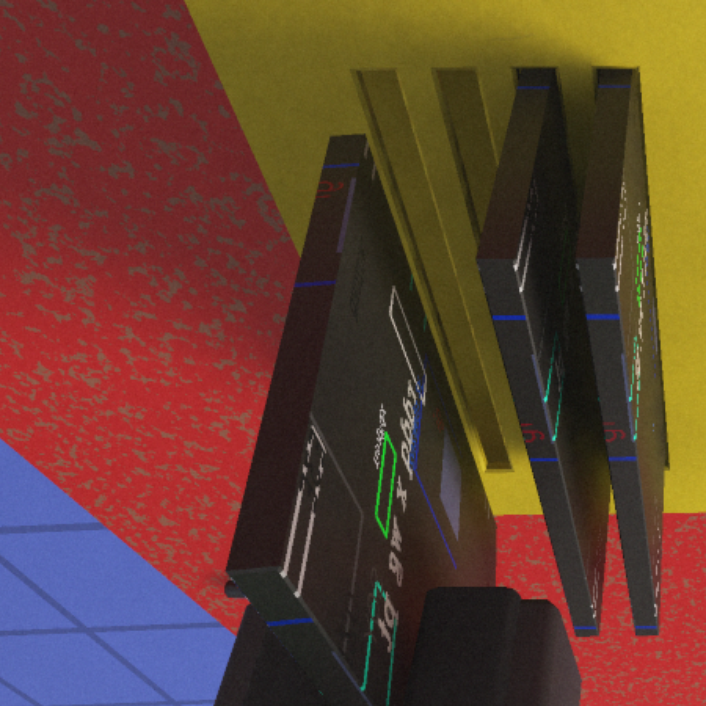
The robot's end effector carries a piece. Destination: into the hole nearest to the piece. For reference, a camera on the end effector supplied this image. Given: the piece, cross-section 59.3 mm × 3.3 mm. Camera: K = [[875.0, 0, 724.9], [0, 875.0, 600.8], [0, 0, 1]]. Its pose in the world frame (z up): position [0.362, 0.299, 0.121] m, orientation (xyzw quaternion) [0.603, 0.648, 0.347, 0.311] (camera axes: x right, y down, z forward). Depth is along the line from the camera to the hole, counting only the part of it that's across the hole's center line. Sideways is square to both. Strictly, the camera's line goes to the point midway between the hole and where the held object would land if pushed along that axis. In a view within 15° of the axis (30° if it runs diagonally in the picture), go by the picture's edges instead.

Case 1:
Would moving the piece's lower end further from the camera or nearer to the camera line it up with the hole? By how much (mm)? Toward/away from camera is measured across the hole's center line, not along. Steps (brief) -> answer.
Leading end at (432, 373), hole at (449, 314)
Gap along the axis ≈ 11.7 mm
Pushed straight in, it lands at (447, 314)
Its miss has a component of 0.8 px further from the camera
Scale that way ≈ 5.93 px/mm
Offset = 0.8 / 5.93 = 0.1 mm
Answer: 0.1 mm nearer

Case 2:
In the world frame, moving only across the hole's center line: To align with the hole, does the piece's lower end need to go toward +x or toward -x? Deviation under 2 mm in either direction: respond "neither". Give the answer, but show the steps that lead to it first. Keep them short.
Move to the right ≈ 0.2 mm, along [0.36, 0.93, 0.00]
Move further from the camera ≈ -0.1 mm, along [0.93, -0.36, 0.00]
x: 0.2 × 0.36 + -0.1 × 0.93 = 0.0 mm
Answer: neither

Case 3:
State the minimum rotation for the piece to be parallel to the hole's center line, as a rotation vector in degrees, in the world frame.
[7, 1, 0]

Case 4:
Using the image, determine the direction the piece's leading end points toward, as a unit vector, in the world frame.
[0.02, -0.12, -0.99]

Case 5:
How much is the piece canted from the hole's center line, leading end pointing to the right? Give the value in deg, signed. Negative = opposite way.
-6

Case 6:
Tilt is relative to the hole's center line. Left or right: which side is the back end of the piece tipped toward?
Right

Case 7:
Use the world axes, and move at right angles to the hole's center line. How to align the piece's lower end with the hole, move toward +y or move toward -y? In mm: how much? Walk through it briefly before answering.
Move to the right ≈ 0.2 mm, along [0.36, 0.93, 0.00]
Move further from the camera ≈ -0.1 mm, along [0.93, -0.36, 0.00]
y: 0.2 × 0.93 + -0.1 × -0.36 = 0.2 mm
Answer: 0.2 mm +y

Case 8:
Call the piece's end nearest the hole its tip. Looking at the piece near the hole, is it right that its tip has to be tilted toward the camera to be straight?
Yes

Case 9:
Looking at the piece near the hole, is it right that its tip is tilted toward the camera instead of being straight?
No

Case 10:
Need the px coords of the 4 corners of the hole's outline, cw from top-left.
(354, 72), (394, 72), (511, 470), (485, 471)

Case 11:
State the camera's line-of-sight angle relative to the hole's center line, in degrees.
40

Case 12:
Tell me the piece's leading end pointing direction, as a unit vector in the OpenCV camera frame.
[-0.13, -0.81, 0.57]

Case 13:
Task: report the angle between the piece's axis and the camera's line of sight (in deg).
41

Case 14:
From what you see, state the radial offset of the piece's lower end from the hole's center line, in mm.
0.3
